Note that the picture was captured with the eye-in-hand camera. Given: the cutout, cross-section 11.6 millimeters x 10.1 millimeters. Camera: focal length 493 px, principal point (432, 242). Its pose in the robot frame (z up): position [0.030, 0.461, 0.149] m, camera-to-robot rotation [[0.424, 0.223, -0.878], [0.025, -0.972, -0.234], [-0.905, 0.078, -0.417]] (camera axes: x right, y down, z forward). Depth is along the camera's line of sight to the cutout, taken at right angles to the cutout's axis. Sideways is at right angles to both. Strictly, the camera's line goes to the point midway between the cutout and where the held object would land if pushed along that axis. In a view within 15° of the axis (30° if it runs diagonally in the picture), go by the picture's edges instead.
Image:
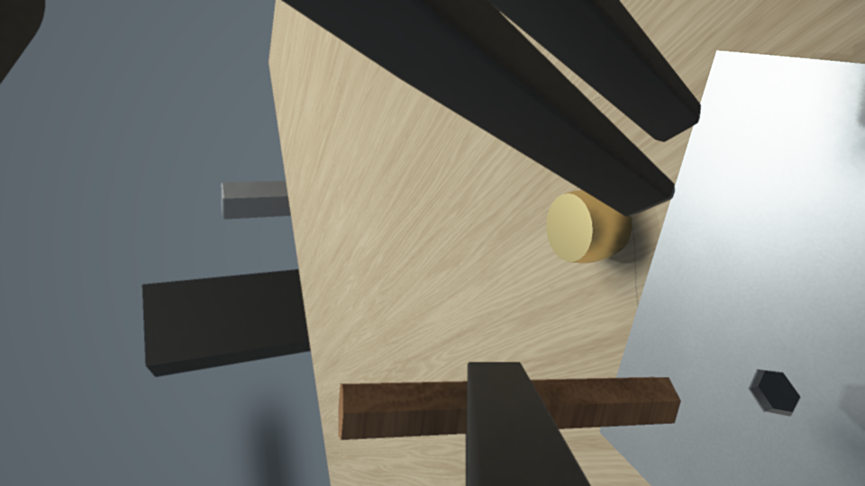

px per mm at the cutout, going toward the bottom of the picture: 4.8
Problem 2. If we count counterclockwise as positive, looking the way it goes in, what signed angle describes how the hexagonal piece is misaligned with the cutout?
8°
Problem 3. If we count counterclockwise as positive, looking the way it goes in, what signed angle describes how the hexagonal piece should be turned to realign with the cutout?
-8°
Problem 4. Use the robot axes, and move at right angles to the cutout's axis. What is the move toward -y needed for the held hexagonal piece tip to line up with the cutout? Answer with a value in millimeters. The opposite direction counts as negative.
4.7
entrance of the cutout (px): (773, 392)
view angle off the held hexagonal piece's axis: 51°
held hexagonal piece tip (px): (663, 399)
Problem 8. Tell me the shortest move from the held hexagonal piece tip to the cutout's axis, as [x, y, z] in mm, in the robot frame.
[3.0, -4.7, 0.0]
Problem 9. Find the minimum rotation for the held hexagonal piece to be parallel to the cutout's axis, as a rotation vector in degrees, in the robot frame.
[5, 12, 0]
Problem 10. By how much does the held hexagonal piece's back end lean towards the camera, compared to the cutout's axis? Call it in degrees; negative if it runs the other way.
-5
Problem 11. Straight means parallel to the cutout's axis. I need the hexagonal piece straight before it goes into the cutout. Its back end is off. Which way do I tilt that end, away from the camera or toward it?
Toward the camera.
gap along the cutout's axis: 34.4 mm
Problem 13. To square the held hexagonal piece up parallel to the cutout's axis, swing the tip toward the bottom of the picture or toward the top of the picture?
up
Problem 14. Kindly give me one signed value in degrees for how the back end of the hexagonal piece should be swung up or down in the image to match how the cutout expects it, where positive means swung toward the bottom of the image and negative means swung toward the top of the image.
+11°
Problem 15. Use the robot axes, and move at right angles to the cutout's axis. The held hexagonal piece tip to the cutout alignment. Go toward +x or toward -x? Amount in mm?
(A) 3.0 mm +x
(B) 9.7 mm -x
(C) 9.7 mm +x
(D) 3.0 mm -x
A
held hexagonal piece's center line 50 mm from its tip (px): (435, 407)
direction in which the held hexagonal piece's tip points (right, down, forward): [0.97, 0.05, 0.25]
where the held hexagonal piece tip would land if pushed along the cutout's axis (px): (764, 369)
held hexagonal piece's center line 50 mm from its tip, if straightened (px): (453, 461)
